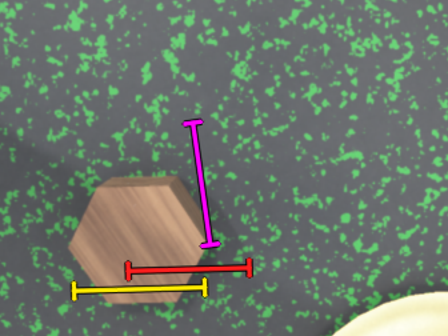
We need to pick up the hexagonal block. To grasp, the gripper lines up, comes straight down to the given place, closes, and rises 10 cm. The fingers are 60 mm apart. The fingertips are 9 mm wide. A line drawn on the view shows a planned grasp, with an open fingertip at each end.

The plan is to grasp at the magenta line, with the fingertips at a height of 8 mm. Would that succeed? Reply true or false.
false
